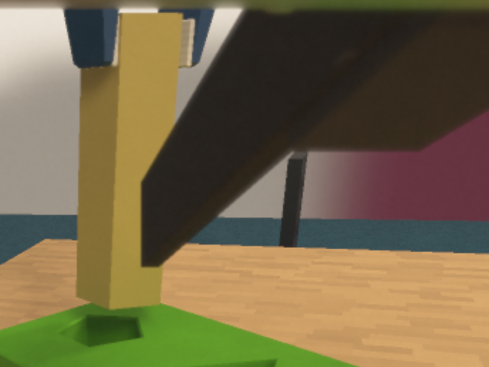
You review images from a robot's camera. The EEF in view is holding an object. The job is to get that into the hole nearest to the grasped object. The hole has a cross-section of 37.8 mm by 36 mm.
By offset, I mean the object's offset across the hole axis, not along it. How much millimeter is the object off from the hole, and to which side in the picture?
8.3 mm to the right
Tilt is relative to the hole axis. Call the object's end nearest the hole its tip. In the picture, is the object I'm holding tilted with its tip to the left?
Yes
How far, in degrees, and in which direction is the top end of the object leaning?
3° to the right
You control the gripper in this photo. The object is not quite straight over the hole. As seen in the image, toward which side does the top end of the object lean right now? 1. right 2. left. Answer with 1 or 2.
1
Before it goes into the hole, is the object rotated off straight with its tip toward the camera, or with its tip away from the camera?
It's rotated with its tip toward the camera.
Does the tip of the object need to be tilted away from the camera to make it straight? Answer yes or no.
yes
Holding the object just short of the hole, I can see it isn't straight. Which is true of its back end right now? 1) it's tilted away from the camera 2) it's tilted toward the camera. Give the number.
1
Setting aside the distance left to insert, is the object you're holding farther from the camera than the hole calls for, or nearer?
Farther
